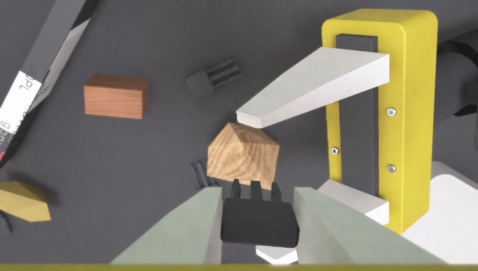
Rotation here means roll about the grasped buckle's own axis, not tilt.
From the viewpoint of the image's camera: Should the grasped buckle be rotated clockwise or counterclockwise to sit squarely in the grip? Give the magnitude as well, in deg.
5° counterclockwise
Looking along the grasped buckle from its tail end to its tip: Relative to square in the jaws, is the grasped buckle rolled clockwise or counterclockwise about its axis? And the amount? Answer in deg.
5° clockwise
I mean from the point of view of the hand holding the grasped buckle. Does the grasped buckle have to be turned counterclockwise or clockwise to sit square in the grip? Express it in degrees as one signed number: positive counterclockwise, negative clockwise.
5
